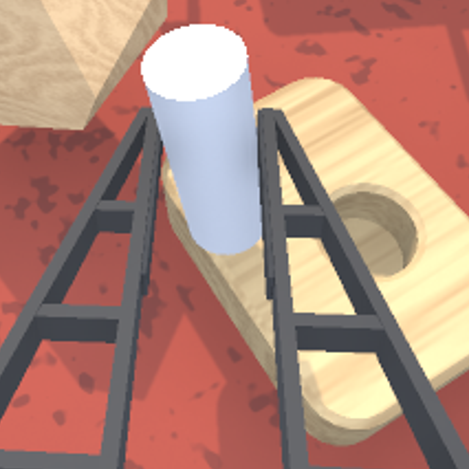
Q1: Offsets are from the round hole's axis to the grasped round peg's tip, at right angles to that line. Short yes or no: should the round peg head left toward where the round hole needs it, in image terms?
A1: No
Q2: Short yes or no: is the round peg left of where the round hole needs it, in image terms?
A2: Yes
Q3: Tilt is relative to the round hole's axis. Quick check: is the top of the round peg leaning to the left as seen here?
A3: Yes.
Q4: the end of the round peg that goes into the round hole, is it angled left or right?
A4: right
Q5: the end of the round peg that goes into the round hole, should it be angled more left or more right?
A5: left
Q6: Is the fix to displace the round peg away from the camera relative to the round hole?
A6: Yes
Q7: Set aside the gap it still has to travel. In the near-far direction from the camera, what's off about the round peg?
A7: It's too near the camera.
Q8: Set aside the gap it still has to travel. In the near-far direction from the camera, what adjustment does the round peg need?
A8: Move it farther from the camera.
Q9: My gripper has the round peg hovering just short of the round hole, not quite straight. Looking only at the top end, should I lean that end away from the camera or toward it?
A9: Toward the camera.
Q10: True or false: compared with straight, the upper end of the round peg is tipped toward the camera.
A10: False
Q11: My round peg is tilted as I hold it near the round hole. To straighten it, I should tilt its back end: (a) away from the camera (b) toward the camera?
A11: b
